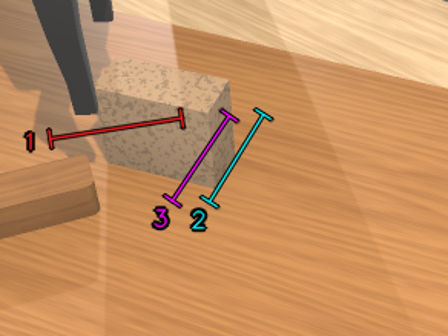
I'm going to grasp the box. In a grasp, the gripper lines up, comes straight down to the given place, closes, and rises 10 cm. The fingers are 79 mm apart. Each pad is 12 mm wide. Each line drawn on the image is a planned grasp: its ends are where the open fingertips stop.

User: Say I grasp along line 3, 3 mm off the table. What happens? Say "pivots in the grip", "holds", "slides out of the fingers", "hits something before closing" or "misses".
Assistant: holds
